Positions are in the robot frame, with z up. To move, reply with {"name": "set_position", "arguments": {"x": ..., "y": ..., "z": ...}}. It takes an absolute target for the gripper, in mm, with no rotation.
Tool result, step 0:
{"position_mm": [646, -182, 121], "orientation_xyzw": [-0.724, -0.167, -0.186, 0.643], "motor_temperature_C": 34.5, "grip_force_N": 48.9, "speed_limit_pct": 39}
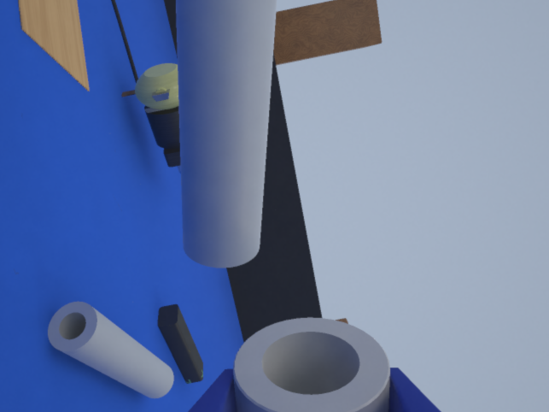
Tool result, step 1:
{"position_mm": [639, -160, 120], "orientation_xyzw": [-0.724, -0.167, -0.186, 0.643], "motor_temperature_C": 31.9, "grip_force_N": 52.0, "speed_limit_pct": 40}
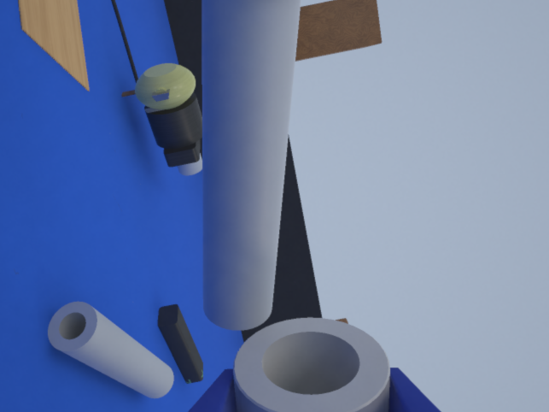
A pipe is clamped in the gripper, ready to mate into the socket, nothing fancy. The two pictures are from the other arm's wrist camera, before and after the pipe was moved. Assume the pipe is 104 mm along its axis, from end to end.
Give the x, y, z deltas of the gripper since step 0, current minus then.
[-7, 22, -1]
